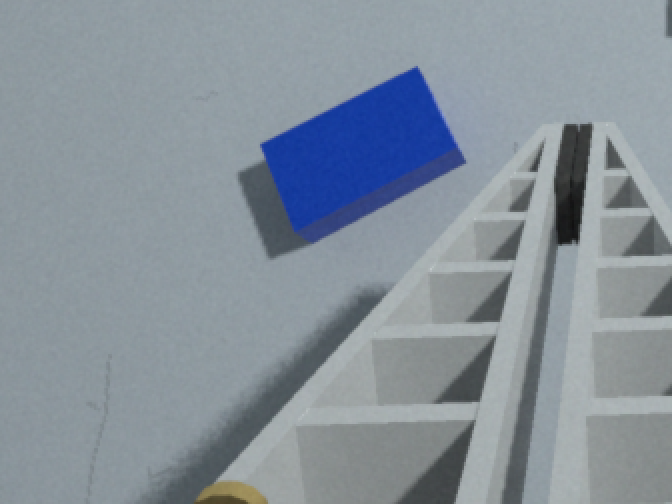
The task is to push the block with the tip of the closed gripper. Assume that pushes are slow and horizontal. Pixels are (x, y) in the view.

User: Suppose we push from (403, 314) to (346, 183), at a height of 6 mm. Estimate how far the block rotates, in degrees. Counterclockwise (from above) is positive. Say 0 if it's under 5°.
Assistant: -27
